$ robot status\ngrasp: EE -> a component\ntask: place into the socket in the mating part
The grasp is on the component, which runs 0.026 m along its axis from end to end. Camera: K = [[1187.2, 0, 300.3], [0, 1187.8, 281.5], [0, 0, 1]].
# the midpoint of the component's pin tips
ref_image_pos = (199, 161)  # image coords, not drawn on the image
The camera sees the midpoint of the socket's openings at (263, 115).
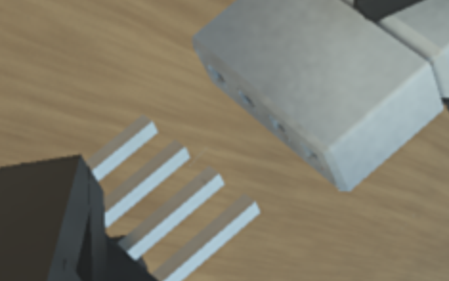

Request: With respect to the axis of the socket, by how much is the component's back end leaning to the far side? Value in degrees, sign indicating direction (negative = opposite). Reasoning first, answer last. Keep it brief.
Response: If it were straight, the component would be seen about 82° from end-on
It's seen about 76° from end-on
Its back end leans 82 - 76 = 6° to the near side, so its tip points to the far side
=> -6
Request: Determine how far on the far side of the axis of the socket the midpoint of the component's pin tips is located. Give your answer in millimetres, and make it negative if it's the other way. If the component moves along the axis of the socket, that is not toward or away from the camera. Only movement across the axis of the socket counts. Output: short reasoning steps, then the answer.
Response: Tip at (199, 161), socket at (263, 115)
Gap along the axis ≈ 5.7 mm
Pushed straight in, it lands at (267, 103)
Its miss has a component of 11.0 px to the near side
Scale that way ≈ 3.26 px/mm
Offset = 11.0 / 3.26 = 3.4 mm
=> -3.4
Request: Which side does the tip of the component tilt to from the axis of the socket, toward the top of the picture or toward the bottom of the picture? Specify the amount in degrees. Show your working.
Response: Tip at (199, 161)
10 mm back along its center line: (76, 264)
If it were straight, that would be at (76, 265)
The difference has a component of 0.4 px toward the top of the picture
At about 16.55 px/mm, that's 0.4 / 16.55 = 0.0 mm
Its back end leans asin(0.0 / 10) = 0° that way
=> 0°
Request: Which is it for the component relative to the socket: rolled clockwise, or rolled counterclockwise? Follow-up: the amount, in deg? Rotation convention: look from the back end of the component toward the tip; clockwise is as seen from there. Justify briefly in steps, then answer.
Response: Across its tip, its midline runs from (145, 119) to (257, 207)
Matched to the socket, that would run from (145, 119) to (257, 207)
So it's rolled about 0°
=> 0°
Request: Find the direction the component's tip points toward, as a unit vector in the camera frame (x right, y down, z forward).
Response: [0.72, -0.65, 0.24]
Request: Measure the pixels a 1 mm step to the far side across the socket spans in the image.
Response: 3.1
